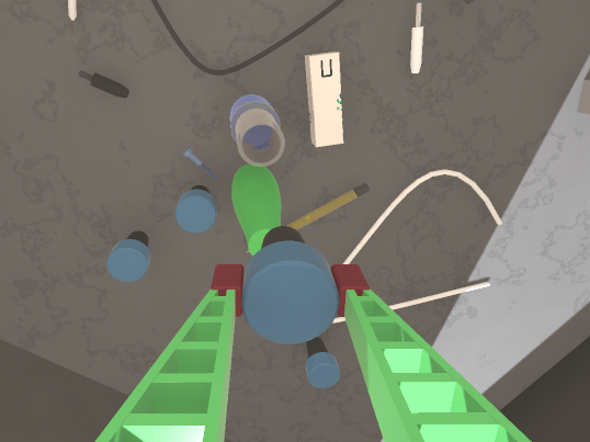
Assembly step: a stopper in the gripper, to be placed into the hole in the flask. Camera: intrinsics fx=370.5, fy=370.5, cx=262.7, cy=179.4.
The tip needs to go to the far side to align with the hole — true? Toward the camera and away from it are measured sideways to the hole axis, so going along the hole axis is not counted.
No
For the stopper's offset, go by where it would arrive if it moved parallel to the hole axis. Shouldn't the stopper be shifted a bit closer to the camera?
Yes
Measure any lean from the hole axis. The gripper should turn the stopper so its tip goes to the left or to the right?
So the tip goes to the left.
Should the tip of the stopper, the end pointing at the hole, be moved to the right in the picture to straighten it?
No
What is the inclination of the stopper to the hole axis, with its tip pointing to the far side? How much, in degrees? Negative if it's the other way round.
4.2
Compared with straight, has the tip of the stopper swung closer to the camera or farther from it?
farther
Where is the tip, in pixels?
(282, 244)
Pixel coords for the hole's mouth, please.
(261, 144)
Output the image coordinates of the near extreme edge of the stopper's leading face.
(277, 226)
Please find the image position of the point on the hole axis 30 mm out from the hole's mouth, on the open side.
(266, 158)
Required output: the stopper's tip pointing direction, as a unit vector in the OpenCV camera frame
[-0.01, -0.29, 0.96]
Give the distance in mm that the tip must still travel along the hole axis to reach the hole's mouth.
Can't tell exactly from this far: roughly 62 to 86 mm. A closer look would settle it.
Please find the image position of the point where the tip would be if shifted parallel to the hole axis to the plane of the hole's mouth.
(266, 184)
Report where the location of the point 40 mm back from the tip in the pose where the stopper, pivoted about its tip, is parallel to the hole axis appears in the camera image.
(299, 302)
